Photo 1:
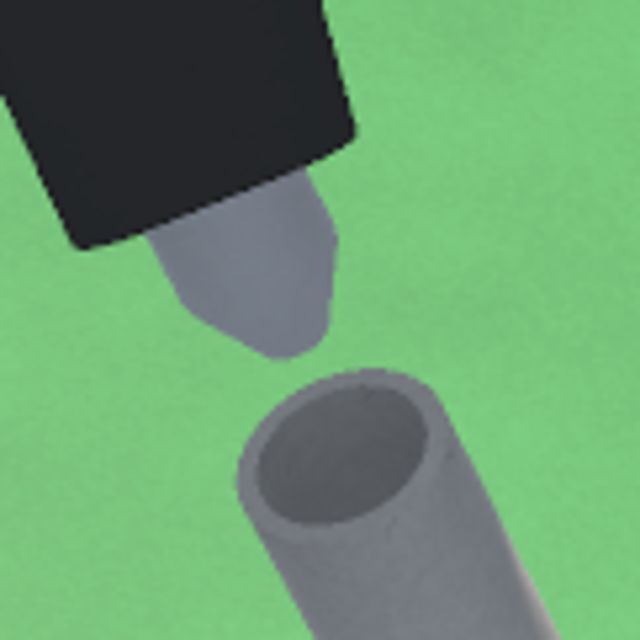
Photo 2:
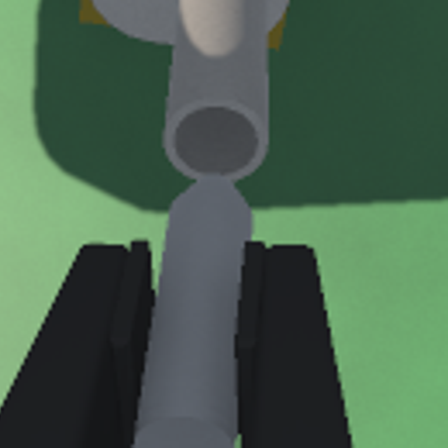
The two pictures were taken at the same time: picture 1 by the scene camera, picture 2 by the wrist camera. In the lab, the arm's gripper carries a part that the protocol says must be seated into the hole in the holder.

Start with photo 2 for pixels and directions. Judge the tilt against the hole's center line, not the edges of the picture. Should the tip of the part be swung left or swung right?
It should be swung left.
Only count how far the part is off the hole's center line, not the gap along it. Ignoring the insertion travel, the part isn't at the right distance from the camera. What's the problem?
It's too close to the camera.
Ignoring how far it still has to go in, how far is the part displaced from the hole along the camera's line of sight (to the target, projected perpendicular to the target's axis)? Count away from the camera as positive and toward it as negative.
-0.8 mm
